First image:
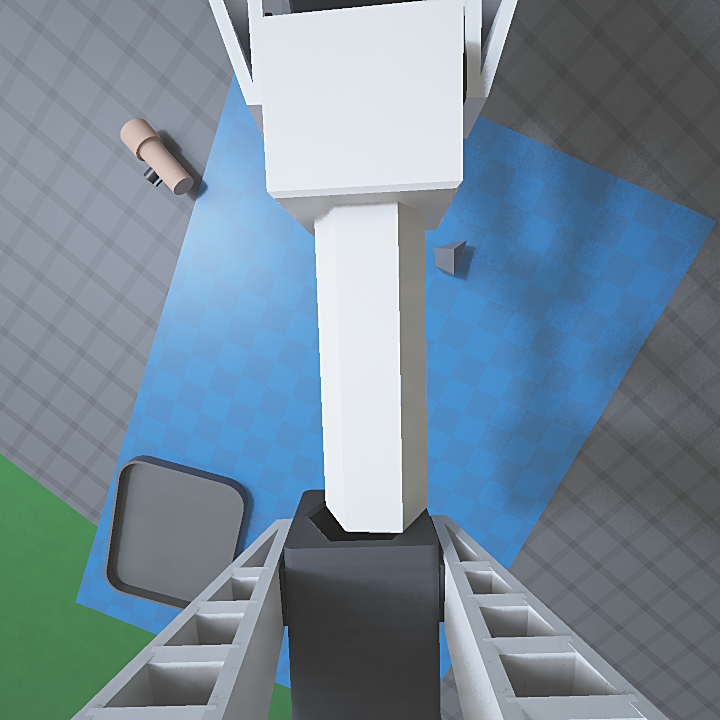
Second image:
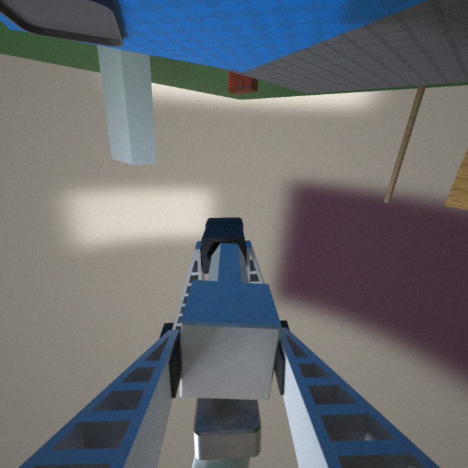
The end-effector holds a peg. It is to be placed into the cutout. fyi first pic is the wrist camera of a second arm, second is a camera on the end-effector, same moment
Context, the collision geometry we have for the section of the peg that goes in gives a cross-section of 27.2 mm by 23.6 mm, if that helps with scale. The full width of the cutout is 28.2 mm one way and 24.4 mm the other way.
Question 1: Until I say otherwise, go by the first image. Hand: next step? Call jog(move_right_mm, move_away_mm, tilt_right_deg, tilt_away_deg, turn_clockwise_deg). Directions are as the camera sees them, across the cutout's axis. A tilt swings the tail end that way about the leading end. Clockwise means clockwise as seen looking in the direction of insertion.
jog(-4.0, 0.1, 0, 2, -5)
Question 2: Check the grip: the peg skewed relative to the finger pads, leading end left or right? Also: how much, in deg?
0 deg
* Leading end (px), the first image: (376, 508)
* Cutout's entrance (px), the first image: (361, 513)
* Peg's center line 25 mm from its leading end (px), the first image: (373, 417)
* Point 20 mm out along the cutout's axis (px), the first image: (359, 439)
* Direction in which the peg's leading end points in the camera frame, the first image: [0.03, 0.99, 0.11]
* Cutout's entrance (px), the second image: (223, 255)
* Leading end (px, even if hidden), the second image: (228, 256)
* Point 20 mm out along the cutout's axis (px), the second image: (222, 265)
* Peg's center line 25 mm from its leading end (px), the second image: (228, 270)
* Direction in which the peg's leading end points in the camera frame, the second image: [-0.03, -0.30, 0.95]
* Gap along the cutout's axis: 1 mm
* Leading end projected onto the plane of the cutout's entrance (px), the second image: (228, 255)
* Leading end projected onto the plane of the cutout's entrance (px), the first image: (376, 512)
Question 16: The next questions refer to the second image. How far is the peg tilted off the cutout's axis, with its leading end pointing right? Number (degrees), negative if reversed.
0
